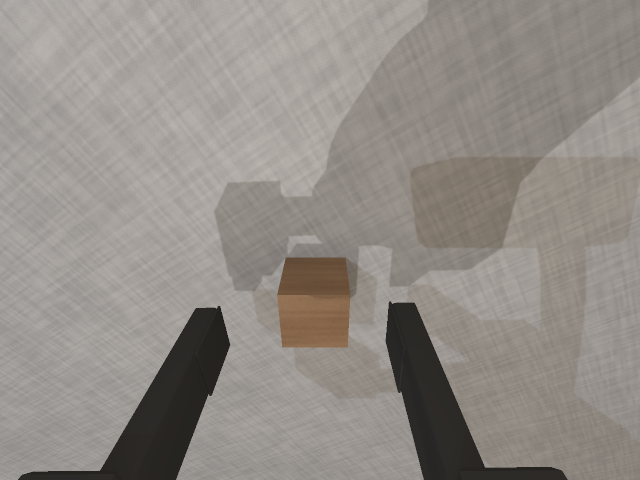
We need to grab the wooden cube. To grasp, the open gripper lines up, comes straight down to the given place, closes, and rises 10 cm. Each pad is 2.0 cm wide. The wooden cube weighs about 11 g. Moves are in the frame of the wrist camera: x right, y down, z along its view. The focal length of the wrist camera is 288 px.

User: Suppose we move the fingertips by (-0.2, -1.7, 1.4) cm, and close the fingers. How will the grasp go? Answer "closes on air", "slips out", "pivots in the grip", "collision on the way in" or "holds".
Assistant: holds

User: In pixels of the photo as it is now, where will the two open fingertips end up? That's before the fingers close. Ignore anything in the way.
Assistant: (231, 276) and (375, 272)
